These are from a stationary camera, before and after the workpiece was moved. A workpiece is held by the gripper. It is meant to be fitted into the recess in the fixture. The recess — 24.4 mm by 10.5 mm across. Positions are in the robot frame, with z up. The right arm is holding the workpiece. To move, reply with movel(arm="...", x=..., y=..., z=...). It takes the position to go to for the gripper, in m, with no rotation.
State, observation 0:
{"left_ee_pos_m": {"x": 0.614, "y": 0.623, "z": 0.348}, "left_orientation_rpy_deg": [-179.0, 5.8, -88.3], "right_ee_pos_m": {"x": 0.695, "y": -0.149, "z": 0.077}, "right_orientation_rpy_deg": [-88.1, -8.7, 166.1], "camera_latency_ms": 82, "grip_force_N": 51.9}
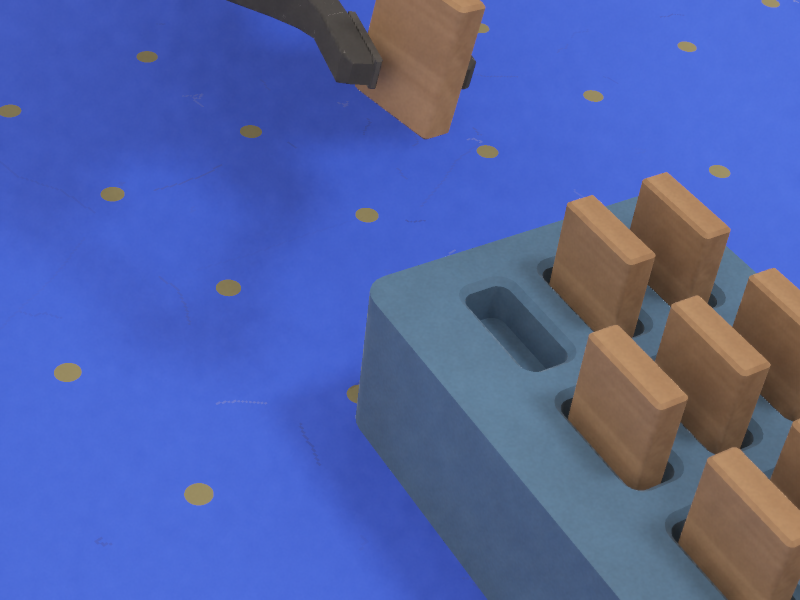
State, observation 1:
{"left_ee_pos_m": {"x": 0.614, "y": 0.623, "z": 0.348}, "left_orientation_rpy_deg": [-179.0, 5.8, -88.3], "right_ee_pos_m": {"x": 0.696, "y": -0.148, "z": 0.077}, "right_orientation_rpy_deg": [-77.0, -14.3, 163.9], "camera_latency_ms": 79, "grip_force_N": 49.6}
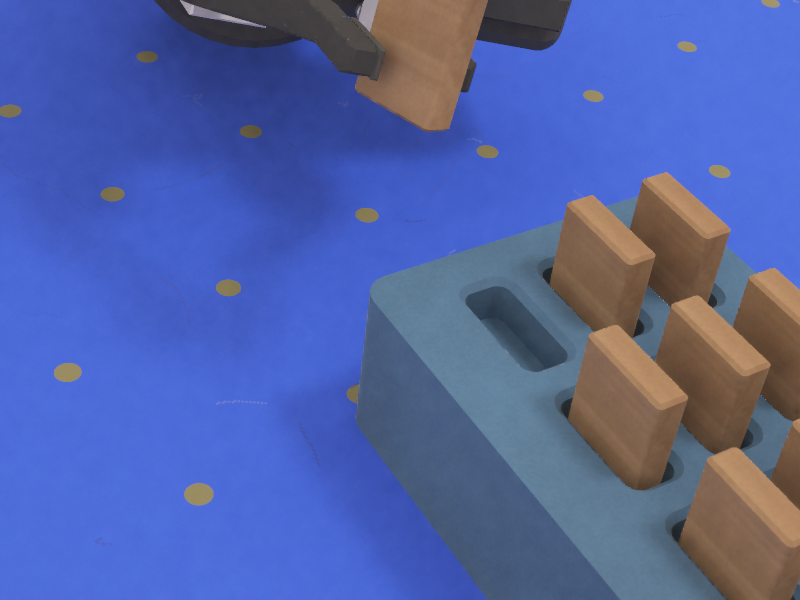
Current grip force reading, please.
49.6 N
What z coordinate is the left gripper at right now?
0.348 m
